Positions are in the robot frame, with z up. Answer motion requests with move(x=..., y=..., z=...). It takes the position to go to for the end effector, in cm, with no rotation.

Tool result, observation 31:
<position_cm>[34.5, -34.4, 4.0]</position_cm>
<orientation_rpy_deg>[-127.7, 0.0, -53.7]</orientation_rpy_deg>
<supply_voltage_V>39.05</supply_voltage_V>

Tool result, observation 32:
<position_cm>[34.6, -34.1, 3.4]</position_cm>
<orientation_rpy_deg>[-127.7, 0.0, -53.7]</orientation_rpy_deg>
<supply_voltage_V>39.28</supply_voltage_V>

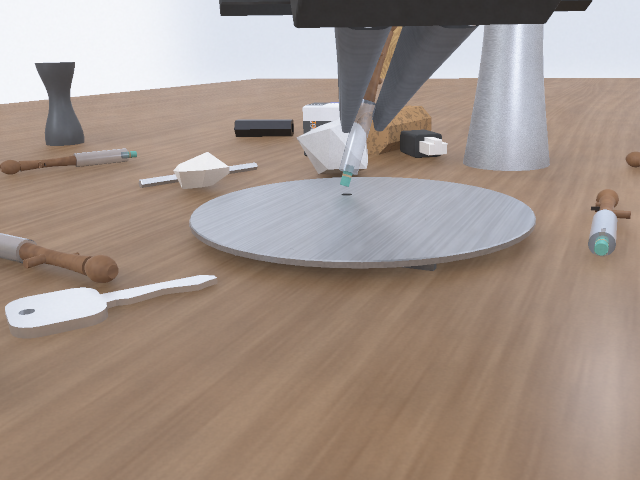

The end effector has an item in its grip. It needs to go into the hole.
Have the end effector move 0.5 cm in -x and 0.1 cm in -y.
move(x=34.1, y=-34.2, z=3.4)
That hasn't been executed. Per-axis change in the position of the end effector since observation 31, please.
[0.1, 0.3, -0.6]
